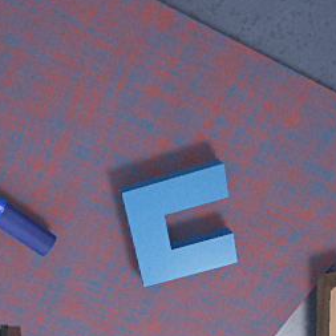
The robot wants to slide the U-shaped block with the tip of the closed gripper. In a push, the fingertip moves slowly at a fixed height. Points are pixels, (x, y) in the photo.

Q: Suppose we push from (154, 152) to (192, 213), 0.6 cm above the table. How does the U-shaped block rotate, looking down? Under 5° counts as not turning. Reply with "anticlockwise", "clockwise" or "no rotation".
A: clockwise
